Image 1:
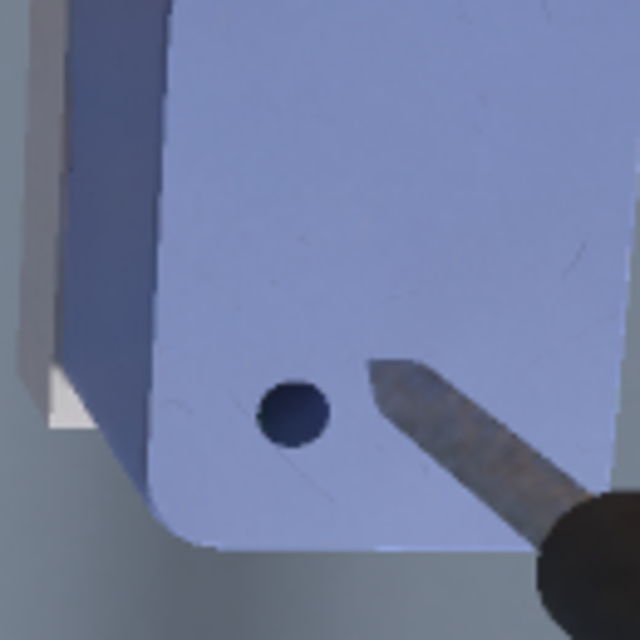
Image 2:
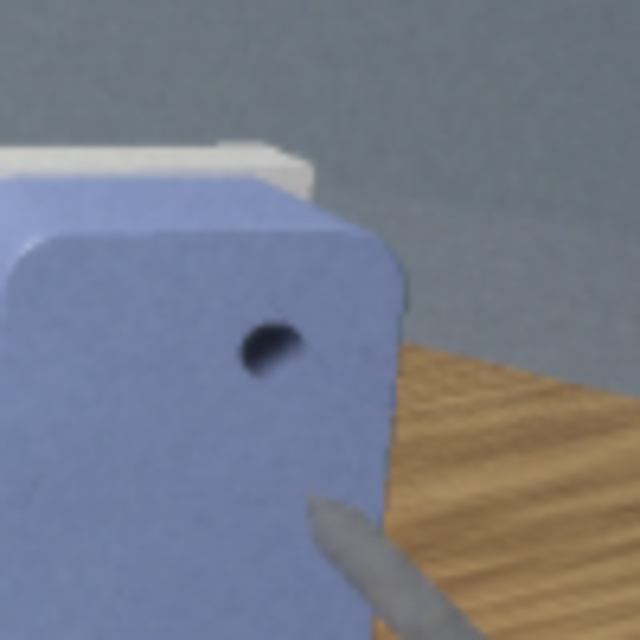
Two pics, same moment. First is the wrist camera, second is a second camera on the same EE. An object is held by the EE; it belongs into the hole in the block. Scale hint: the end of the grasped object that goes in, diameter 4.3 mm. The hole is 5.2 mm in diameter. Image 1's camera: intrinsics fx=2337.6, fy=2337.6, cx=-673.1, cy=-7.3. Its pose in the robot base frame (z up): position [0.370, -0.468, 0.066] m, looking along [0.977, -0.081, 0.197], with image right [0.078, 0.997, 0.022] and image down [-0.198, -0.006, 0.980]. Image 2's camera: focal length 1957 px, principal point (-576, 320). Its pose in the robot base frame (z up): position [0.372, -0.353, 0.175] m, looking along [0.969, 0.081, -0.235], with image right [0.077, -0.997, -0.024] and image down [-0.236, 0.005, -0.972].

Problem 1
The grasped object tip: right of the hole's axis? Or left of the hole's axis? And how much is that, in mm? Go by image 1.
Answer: 0 mm

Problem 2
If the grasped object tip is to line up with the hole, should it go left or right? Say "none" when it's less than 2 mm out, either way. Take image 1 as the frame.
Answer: none

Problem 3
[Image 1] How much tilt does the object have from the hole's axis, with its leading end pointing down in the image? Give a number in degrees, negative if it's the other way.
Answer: 3.2

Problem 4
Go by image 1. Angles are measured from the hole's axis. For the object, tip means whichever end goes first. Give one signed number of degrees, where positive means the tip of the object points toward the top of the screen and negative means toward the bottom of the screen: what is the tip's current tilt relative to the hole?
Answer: -3.2

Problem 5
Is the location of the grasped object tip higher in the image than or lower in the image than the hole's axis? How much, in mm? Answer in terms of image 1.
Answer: higher, 9 mm

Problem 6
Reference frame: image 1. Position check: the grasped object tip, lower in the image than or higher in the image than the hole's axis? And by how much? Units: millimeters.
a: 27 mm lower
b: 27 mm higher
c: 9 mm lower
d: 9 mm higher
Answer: d
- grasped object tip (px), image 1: (371, 362)
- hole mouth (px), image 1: (293, 414)
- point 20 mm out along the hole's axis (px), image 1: (393, 528)
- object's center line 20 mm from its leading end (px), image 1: (493, 463)
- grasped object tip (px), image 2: (309, 497)
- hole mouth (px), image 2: (272, 351)
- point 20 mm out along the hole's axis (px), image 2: (363, 419)
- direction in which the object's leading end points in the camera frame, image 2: [0.08, -0.29, 0.95]
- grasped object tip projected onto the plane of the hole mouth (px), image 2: (256, 449)
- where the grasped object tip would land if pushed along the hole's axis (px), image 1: (309, 301)

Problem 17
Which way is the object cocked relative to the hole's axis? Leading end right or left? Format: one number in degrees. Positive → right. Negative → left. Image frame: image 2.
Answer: 0.0
